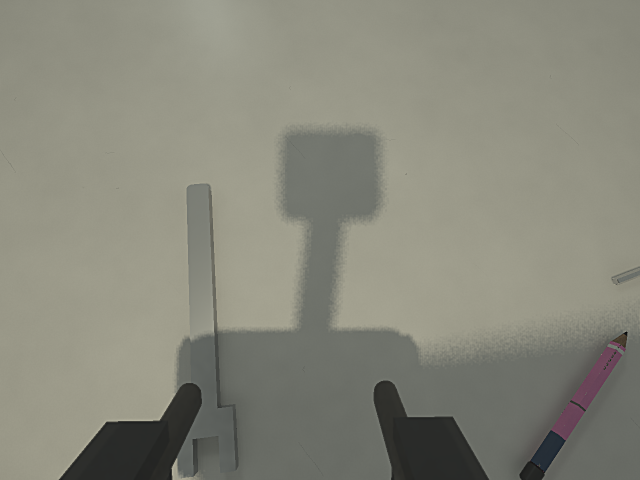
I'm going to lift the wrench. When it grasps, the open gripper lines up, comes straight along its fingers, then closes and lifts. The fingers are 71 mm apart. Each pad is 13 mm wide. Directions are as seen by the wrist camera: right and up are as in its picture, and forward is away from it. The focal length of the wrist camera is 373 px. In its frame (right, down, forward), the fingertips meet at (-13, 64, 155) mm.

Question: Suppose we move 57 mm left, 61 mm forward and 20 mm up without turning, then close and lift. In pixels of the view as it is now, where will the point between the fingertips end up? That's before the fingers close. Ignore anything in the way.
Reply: (199, 316)

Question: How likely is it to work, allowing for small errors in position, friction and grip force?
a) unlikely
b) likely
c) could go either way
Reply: a

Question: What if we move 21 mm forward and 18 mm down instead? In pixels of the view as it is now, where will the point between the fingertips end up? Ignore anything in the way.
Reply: (292, 414)
